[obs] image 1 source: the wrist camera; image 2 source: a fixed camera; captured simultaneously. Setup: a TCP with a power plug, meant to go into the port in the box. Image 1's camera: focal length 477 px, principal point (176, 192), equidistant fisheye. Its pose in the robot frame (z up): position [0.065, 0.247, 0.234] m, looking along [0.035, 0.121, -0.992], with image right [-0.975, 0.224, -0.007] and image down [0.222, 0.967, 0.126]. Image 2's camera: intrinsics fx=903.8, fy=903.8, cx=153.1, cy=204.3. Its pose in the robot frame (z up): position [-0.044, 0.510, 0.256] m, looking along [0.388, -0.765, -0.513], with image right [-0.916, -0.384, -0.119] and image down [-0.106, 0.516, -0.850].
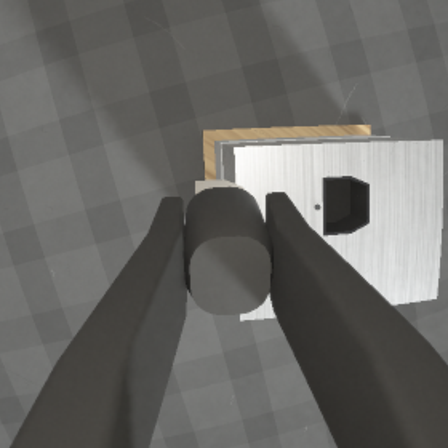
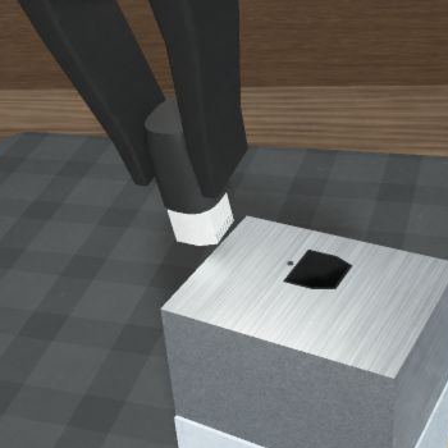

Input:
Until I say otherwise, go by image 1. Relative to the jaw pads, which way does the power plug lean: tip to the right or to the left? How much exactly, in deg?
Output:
0°
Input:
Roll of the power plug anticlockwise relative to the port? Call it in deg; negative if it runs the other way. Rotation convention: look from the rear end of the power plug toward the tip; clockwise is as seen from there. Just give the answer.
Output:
0
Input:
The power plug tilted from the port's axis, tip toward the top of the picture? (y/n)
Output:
yes
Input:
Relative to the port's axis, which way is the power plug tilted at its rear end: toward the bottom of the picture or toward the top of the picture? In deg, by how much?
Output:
10° down
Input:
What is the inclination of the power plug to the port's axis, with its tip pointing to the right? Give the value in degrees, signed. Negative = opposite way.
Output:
2
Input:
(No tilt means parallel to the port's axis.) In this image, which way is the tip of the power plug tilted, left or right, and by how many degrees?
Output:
Right, 2 degrees
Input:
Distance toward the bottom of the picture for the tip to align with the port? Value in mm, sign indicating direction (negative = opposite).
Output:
0.4
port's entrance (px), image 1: (346, 205)
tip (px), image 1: (220, 206)
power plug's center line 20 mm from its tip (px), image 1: (223, 230)
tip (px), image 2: (207, 228)
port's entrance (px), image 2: (319, 271)
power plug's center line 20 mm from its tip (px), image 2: (194, 183)
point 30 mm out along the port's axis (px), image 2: (317, 189)
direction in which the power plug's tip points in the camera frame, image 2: [0.24, 0.76, 0.60]
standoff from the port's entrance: 3.9 mm
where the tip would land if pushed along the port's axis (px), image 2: (208, 238)
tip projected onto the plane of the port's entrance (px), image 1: (219, 204)
